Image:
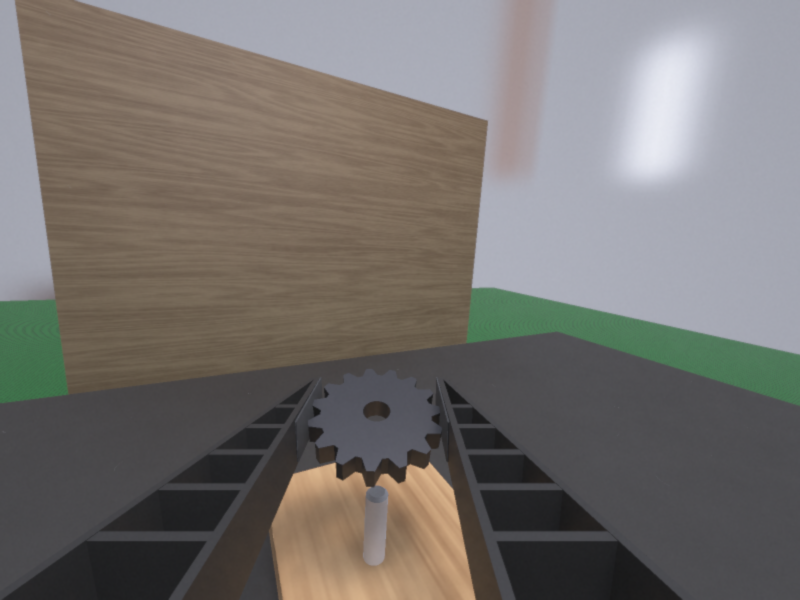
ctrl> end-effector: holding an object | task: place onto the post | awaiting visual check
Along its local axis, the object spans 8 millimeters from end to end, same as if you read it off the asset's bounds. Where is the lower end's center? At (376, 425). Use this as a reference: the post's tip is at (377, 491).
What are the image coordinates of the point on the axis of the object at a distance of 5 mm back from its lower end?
(376, 416)

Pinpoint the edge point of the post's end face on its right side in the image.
(385, 491)

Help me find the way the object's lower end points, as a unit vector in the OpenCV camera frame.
[-0.06, 0.89, 0.45]

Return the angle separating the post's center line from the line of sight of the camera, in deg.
49°

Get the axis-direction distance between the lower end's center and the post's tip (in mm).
27.3 mm

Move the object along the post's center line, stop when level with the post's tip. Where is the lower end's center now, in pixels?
(373, 485)

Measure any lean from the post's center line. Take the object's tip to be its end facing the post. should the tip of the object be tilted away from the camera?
no

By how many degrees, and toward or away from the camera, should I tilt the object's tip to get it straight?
16 degrees, toward the camera.

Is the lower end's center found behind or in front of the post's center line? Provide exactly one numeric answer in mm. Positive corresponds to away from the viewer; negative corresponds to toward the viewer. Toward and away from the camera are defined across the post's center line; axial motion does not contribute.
3.2

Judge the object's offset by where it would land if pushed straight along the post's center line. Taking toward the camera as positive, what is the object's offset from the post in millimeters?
-3.2 mm
